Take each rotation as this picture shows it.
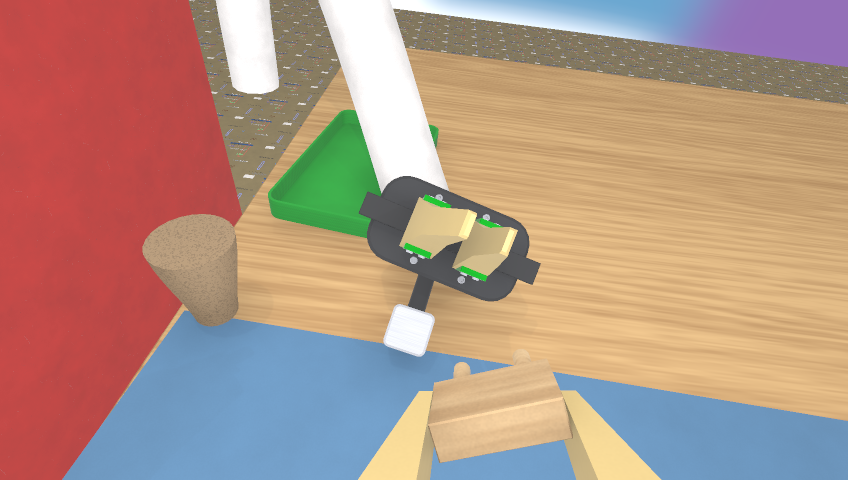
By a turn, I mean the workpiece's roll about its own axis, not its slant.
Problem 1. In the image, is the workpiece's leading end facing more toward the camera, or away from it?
away
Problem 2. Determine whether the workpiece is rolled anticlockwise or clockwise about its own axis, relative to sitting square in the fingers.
anticlockwise
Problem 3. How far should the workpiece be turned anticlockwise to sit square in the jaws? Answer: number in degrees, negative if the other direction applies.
-12
